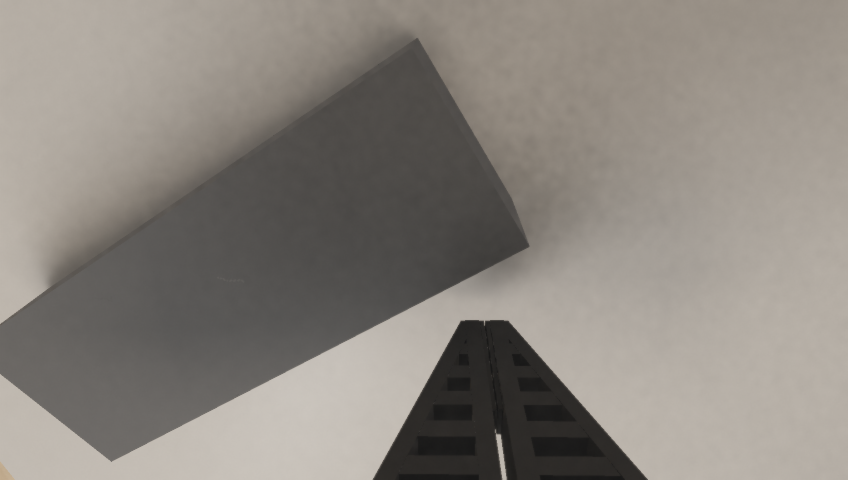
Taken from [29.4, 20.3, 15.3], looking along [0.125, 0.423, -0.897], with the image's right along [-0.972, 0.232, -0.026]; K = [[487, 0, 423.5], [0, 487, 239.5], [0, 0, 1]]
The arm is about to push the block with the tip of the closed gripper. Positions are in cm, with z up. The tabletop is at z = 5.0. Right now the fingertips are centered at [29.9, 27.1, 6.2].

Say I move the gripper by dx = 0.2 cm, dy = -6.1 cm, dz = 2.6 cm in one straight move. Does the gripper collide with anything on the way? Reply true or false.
true
